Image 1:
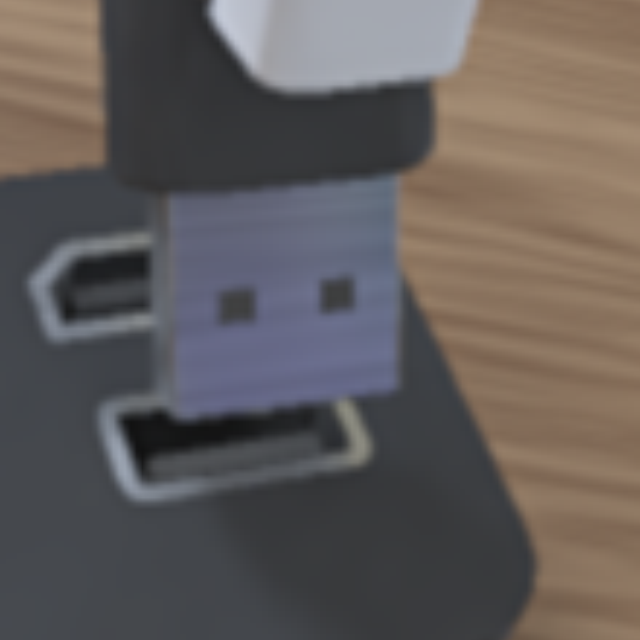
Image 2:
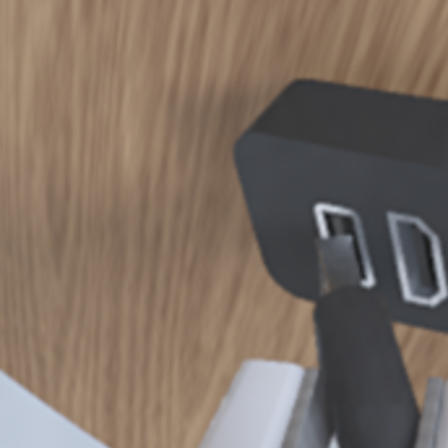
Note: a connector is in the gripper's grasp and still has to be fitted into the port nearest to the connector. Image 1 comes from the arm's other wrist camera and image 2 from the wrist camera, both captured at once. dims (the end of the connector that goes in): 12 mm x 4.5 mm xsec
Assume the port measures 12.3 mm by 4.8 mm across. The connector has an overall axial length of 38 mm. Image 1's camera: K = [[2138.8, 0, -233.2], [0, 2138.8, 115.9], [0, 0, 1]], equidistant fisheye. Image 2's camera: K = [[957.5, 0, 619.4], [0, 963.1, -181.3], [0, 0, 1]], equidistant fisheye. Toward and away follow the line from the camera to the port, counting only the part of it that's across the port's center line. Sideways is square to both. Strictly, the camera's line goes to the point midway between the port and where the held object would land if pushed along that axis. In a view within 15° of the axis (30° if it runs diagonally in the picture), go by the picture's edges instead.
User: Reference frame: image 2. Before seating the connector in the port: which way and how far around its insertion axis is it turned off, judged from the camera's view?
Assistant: clockwise 8°

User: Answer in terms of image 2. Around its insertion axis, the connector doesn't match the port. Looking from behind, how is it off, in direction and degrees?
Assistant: Clockwise by 8°

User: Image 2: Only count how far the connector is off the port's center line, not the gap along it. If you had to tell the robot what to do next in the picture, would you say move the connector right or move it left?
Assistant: I'd say move it left.

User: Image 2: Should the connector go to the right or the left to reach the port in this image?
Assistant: The left

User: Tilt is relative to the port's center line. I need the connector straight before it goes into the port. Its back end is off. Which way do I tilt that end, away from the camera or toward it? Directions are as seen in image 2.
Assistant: Away from the camera.

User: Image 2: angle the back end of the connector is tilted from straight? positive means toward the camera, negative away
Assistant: +21°

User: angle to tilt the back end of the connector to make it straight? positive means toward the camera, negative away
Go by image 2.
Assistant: -21°

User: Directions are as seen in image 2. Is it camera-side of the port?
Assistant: No.

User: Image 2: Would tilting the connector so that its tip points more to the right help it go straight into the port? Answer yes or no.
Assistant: yes

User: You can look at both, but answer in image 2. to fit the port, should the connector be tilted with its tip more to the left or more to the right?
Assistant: right
